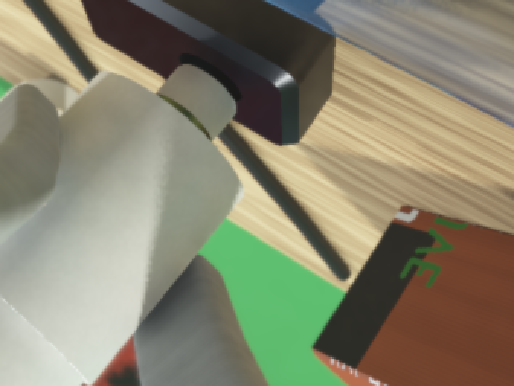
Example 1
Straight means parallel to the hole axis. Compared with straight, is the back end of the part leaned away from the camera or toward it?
Toward the camera
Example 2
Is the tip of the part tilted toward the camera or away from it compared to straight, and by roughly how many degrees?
Away from the camera, 1.5°
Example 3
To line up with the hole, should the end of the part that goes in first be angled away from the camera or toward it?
toward
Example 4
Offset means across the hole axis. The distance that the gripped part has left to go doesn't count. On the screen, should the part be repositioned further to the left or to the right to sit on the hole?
It should be repositioned further to the left.
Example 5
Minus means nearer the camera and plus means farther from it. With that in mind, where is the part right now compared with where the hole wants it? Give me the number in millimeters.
-2 mm
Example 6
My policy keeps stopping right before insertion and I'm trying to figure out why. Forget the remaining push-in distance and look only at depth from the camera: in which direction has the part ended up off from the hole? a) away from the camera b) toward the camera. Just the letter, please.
b
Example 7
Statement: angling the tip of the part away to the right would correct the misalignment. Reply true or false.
false
